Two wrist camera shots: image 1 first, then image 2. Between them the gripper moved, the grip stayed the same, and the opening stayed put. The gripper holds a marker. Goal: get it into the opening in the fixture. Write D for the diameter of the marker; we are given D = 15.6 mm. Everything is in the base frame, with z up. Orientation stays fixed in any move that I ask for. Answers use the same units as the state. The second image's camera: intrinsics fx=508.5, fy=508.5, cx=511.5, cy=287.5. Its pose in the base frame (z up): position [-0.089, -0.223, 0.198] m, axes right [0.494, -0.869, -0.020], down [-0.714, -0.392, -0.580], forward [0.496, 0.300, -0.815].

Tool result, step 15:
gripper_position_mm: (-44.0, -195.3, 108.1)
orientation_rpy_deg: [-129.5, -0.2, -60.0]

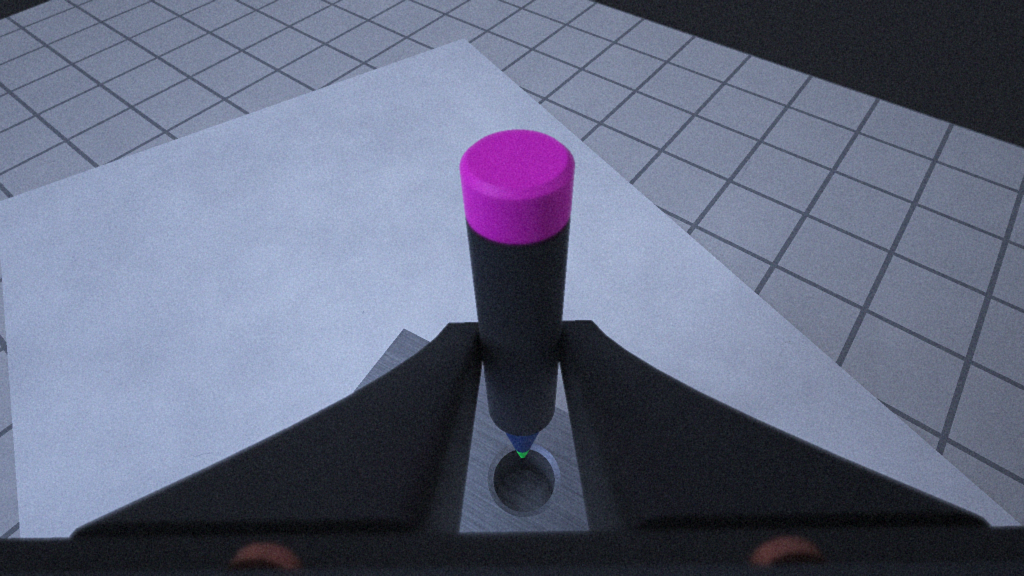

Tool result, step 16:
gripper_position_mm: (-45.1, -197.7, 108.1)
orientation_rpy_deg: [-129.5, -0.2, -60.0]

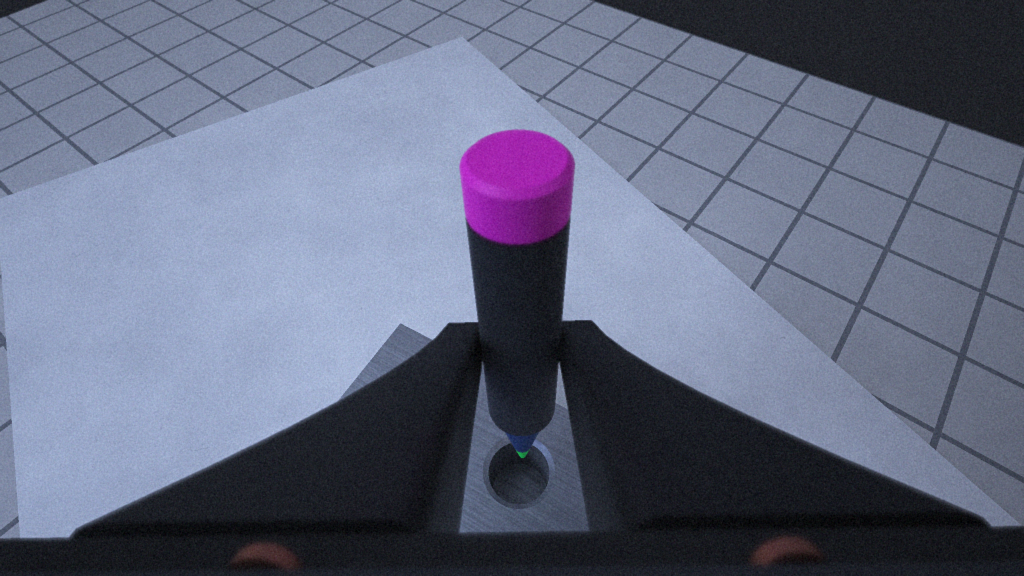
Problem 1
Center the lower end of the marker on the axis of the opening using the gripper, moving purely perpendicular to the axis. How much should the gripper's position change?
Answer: (-1.4, 0.5, 0.0)
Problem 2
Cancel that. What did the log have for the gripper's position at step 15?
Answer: (-44.0, -195.3, 108.1)
